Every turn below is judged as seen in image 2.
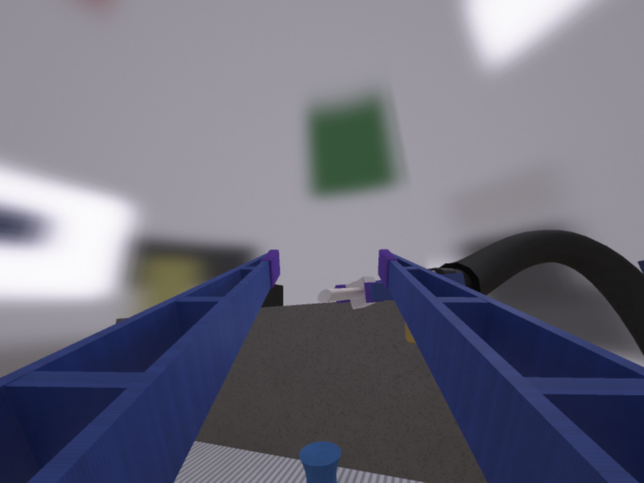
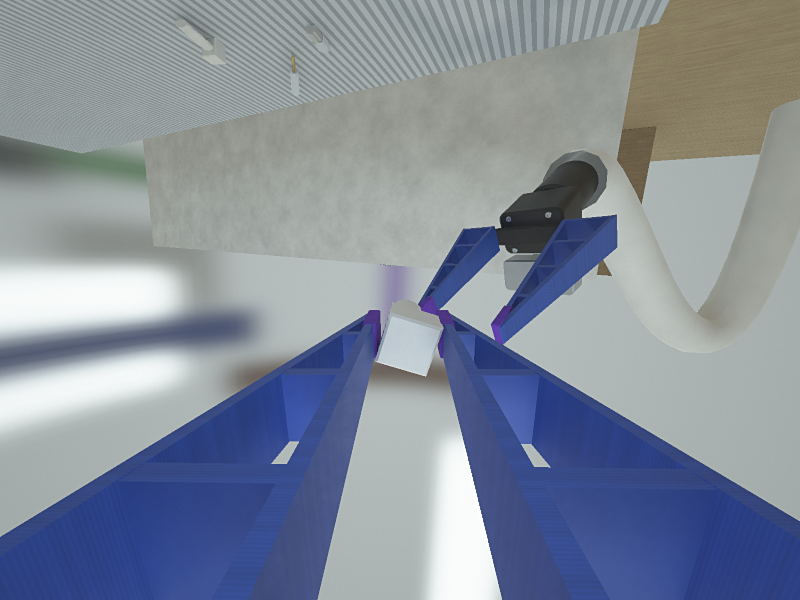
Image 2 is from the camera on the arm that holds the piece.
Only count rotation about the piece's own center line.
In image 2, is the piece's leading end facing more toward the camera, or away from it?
Away

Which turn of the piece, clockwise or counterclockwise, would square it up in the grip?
Counterclockwise
